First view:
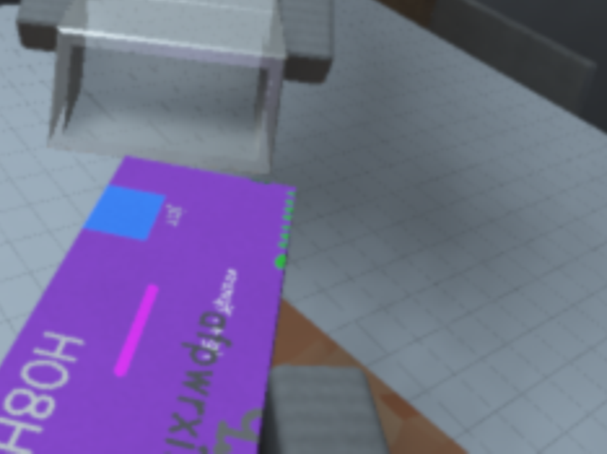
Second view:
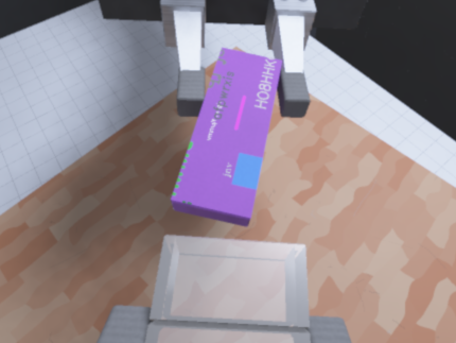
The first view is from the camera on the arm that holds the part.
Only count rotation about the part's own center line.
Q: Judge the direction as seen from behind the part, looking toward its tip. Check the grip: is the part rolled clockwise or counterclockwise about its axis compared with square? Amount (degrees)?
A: clockwise, 1°
